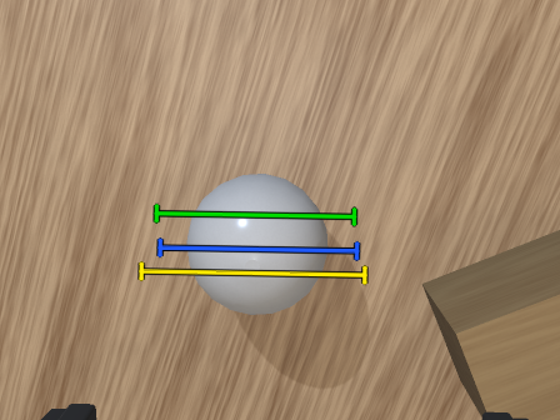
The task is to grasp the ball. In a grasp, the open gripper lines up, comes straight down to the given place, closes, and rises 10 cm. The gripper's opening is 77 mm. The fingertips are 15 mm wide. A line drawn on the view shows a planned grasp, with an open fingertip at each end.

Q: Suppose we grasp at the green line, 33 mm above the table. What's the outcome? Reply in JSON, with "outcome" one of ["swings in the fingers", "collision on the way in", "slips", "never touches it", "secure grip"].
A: {"outcome": "secure grip"}
